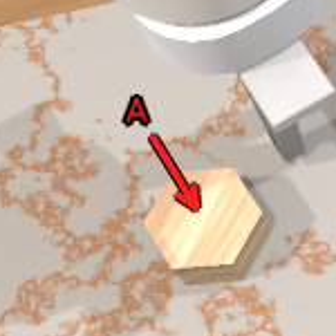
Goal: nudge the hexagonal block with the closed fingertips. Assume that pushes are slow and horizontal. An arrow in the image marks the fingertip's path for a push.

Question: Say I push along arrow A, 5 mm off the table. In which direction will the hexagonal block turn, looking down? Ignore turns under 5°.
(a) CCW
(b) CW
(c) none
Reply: c
